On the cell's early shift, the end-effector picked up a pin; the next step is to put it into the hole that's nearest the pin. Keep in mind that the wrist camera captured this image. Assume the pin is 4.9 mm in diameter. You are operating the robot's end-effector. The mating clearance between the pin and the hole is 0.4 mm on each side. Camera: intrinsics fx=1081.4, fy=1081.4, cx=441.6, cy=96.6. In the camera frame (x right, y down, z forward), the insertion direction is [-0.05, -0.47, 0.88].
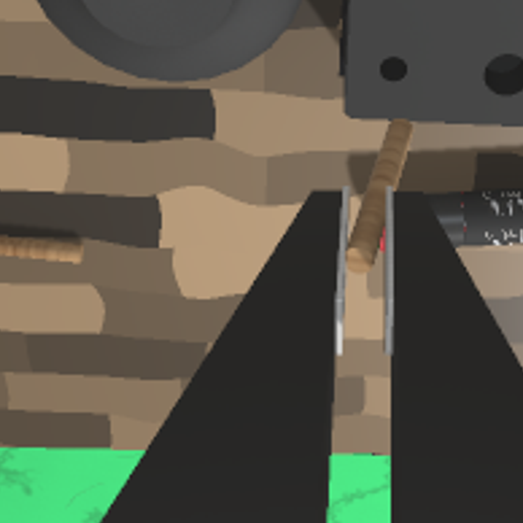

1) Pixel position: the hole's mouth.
[393, 69]
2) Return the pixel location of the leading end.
[400, 129]
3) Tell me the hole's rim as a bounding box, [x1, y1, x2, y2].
[379, 56, 407, 81]
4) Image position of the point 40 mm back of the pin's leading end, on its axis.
[362, 249]
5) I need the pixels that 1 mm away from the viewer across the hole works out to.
4.3
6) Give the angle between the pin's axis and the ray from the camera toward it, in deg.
30°
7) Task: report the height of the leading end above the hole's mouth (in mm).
22 mm
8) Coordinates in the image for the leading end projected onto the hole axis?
[394, 120]
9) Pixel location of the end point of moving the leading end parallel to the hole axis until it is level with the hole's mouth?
[399, 77]
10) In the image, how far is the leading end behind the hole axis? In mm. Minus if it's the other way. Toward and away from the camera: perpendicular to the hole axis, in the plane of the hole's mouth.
2
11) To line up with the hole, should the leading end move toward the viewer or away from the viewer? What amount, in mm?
Toward, 2 mm
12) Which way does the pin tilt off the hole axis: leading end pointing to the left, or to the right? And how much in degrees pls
Right, 9°
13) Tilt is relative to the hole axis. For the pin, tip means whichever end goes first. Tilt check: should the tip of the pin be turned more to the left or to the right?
left
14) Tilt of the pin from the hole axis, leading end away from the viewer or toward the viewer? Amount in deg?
Away, 1°
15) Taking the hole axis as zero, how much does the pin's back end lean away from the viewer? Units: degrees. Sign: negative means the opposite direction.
-1
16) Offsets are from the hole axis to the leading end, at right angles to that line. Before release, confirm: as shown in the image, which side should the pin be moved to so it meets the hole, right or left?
Left
